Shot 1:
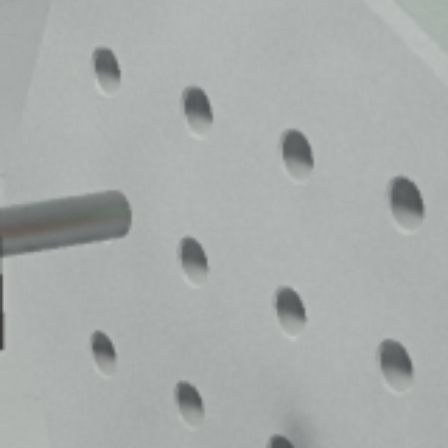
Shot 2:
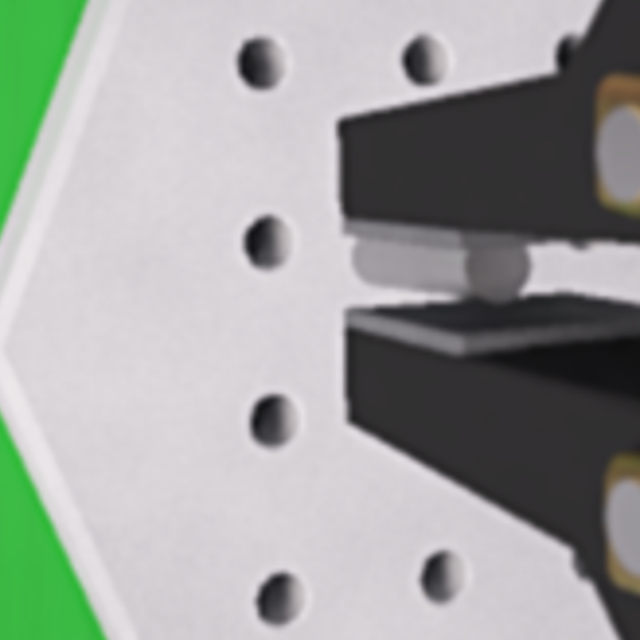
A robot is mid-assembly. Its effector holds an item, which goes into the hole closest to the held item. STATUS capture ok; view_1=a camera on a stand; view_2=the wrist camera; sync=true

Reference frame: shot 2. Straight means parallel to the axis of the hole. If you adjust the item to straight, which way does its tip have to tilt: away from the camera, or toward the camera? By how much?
Toward the camera, 5 degrees
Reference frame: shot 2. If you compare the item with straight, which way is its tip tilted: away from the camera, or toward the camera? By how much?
Away from the camera, 5 degrees
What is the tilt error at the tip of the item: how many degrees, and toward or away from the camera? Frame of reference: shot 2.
5° away from the camera
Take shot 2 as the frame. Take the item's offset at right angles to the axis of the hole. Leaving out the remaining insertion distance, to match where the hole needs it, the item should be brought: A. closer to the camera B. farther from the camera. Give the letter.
A
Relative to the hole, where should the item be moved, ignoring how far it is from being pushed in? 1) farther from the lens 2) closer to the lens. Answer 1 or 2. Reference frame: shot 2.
2
